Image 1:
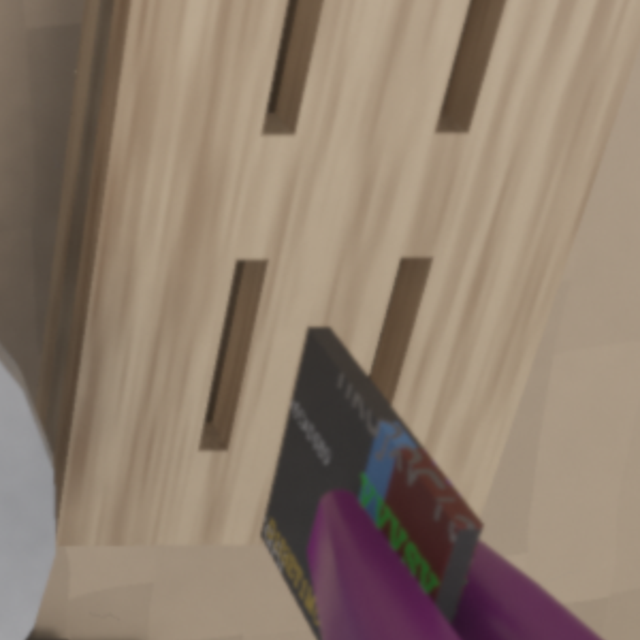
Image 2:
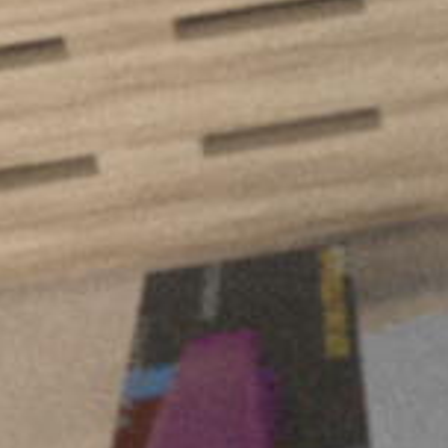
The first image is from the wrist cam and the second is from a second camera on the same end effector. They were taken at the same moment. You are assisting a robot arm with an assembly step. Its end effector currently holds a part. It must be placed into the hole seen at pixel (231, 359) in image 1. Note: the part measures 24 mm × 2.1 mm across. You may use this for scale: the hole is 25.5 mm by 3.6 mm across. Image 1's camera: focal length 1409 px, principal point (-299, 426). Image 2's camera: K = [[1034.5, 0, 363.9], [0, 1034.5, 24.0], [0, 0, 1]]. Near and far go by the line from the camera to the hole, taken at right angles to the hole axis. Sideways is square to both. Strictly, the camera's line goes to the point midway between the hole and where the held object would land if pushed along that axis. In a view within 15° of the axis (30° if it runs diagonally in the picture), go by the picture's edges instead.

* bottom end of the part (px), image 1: (292, 434)
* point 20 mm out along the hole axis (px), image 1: (288, 456)
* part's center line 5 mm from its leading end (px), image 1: (310, 462)
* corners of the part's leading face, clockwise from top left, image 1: (306, 325), (329, 325), (280, 534), (259, 534)
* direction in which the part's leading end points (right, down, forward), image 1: [0.02, -0.53, 0.85]
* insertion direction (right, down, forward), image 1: [0.02, -0.54, 0.84]
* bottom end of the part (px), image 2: (248, 262)
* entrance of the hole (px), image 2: (291, 132)
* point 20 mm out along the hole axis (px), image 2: (295, 210)
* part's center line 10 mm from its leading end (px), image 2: (246, 316)
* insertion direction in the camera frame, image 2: [-0.09, -0.38, 0.92]
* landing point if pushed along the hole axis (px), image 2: (250, 155)
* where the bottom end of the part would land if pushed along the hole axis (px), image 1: (218, 311)

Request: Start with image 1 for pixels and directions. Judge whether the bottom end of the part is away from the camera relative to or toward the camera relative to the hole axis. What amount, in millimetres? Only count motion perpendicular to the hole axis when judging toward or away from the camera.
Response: 6.6 mm toward

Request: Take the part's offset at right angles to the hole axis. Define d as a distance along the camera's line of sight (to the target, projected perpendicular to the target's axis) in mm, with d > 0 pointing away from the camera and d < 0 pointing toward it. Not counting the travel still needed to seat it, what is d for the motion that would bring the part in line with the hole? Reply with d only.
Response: 6.6

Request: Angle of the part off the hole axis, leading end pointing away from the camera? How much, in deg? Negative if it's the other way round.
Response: 1

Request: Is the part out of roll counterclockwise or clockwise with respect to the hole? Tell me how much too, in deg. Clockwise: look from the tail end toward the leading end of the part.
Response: 0°

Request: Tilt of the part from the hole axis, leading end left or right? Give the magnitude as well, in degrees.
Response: 1° left
